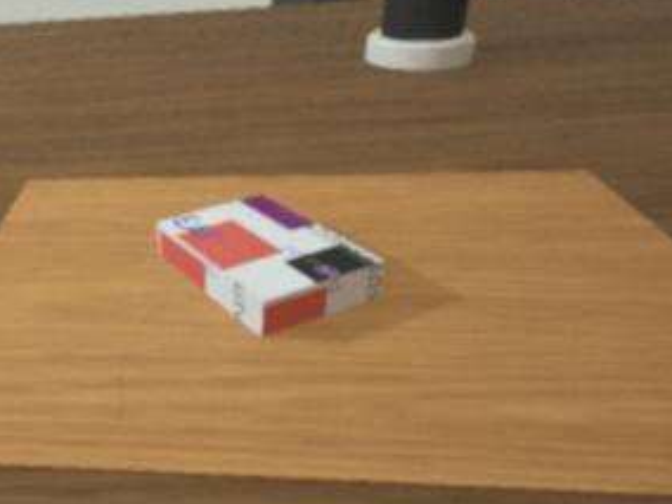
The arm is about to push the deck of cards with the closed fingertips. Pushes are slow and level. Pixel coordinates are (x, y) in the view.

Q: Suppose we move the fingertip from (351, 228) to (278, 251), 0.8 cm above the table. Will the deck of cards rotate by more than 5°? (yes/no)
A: no
